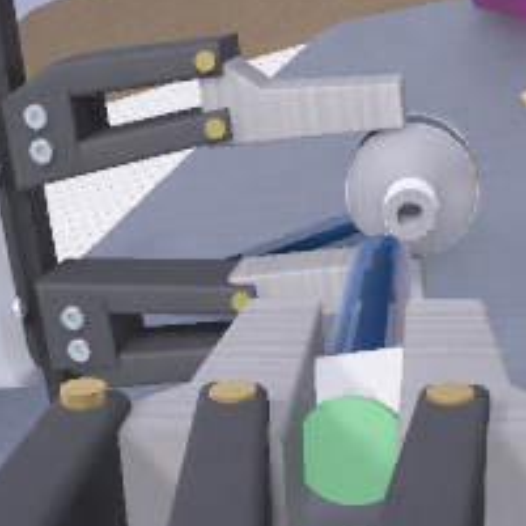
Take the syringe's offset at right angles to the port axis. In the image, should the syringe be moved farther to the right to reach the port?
Yes
